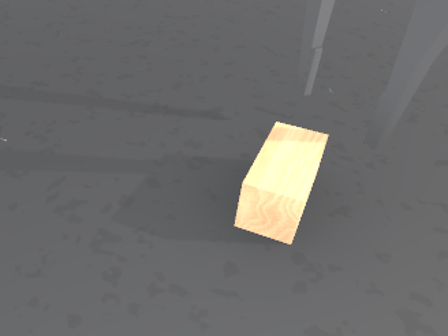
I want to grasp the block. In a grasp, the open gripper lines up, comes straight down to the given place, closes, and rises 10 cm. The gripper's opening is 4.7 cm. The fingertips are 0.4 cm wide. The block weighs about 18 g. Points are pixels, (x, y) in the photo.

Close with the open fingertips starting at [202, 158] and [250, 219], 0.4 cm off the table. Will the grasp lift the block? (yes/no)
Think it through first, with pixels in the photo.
Way in: a finger hits the block at [265, 187].
Answer: no
